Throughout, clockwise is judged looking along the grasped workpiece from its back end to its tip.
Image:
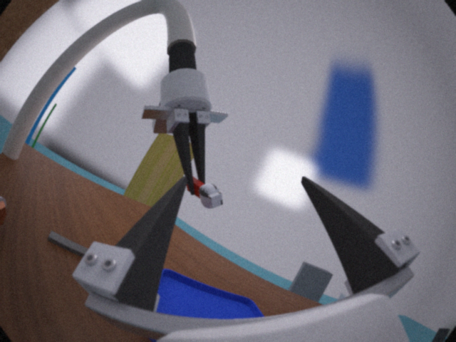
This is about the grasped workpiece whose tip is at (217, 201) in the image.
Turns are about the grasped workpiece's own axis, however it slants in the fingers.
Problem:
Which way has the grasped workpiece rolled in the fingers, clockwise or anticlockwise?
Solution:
Clockwise

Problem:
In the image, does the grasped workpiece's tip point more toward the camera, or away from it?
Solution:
Toward
